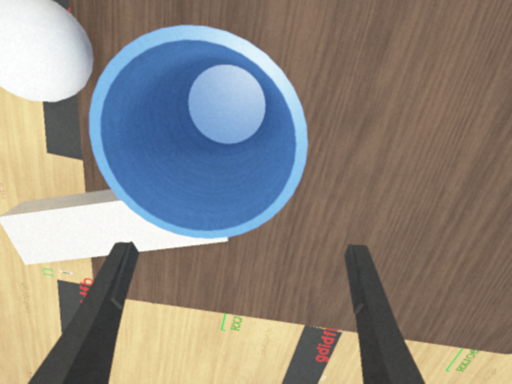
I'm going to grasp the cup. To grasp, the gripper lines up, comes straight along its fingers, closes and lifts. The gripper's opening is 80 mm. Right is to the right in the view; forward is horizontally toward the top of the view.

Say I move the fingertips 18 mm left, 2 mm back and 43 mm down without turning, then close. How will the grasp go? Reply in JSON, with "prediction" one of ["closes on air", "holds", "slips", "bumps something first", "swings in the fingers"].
{"prediction": "closes on air"}

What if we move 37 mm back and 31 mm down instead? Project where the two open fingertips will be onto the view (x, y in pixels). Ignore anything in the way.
[170, 270] and [323, 273]

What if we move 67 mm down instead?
[181, 179] and [320, 180]

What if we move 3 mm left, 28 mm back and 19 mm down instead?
[155, 271] and [323, 273]
